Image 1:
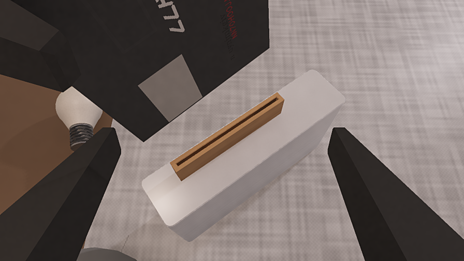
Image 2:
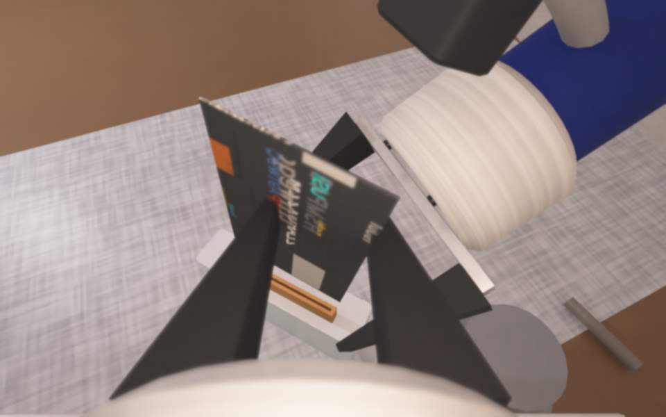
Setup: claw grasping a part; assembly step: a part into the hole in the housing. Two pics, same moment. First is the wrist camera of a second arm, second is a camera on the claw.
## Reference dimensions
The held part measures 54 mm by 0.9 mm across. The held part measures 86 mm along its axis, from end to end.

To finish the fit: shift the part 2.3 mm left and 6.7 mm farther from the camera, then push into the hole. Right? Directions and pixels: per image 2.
No. Tilt the part's rear end 6 degrees left and 6 degrees farther from the camera, pivoting on its leading end. Then make that move, and slide it straight in.
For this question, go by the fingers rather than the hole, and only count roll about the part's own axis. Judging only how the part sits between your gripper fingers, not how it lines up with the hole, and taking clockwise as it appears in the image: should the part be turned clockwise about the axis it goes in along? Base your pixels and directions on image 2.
No
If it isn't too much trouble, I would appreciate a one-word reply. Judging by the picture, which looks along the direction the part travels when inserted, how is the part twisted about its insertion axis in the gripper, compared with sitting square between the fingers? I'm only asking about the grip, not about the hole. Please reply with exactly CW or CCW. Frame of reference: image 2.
CW
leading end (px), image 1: (208, 93)
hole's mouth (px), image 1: (230, 129)
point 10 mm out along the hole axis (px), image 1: (229, 118)
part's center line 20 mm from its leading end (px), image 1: (192, 58)
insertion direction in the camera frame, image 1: [0.01, 0.44, 0.90]
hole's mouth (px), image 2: (286, 286)
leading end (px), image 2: (287, 271)
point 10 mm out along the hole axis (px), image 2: (284, 278)
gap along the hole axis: 30.7 mm
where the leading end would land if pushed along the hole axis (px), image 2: (293, 296)
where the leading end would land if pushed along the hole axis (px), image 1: (214, 132)
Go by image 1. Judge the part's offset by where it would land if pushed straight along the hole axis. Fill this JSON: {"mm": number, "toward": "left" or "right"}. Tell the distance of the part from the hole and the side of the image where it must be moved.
{"mm": 7.0, "toward": "right"}
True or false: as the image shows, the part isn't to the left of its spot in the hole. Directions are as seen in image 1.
False
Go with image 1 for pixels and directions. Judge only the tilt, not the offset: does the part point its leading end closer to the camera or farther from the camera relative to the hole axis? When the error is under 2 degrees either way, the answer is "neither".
farther
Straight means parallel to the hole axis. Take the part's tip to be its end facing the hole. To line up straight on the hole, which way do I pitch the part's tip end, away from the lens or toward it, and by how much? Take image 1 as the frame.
Toward the lens, 5°
